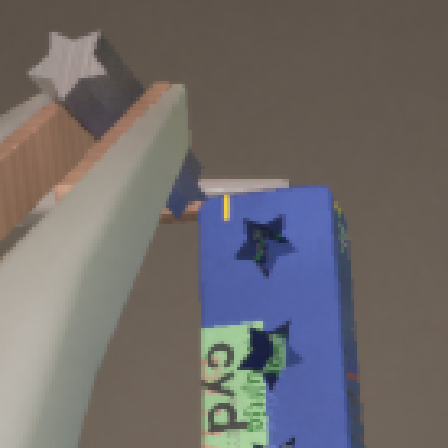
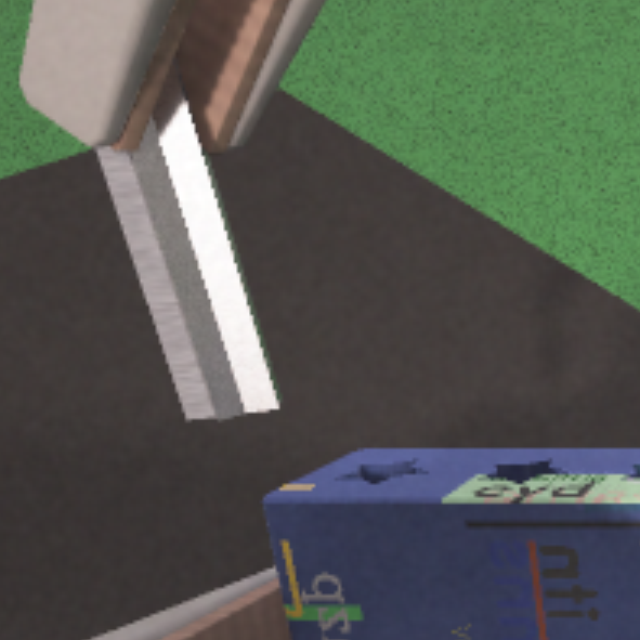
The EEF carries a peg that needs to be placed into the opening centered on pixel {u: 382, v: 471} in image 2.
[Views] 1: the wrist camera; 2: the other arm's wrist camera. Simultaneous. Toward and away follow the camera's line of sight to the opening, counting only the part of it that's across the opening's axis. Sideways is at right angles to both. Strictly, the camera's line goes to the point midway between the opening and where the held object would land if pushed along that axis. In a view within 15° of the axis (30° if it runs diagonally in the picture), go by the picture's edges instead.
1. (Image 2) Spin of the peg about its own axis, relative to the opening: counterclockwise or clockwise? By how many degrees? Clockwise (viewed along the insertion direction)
7 degrees clockwise

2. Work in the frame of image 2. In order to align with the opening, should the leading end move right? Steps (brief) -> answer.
Leading end at (239, 411), opening at (382, 471)
Gap along the axis ≈ 10.5 mm
Pushed straight in, it lands at (258, 500)
Its miss has a component of 127.0 px left
Scale that way ≈ 9.64 px/mm
Offset = 127.0 / 9.64 = 13.2 mm
Answer: yes

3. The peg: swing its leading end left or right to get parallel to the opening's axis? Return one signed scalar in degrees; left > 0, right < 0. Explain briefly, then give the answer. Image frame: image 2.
Leading end at (239, 411)
20 mm back along its center line: (181, 227)
If it were straight, that would be at (200, 226)
The difference has a component of 19.8 px left
At about 11.63 px/mm, that's 19.8 / 11.63 = 1.7 mm
Its back end leans asin(1.7 / 20) = 5° that way, so its leading end points right
Answer: 5

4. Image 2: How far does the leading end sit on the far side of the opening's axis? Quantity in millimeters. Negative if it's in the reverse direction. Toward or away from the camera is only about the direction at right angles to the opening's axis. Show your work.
Image 2: leading end at (239, 411), opening at (382, 471)
Image 1: leading end at (181, 189), opening at (265, 243)
Let g be the gap along the axis, d the offset away from image 2's camera, and s the offset to the right in image 2
s ≈ -13.2 mm
In image 2 it looks 8.7 mm out along the axis: 0.97 g + 0.25 d + 0.01 s = 8.7
In image 1 it looks 2.2 mm across the axis (down is positive): -0.98 d + 0.2 s = 2.2
Solving: g = 10.4 mm, d = -4.9 mm
Answer: -4.9
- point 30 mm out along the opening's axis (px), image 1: (228, 211)
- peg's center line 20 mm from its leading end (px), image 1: (145, 148)
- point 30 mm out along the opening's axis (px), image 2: (341, 227)
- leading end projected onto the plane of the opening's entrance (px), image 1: (197, 202)

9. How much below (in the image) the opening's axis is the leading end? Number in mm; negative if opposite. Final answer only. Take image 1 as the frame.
-7.0

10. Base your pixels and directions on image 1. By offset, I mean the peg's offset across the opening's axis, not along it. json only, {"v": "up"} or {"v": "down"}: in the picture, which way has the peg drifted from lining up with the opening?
{"v": "up"}
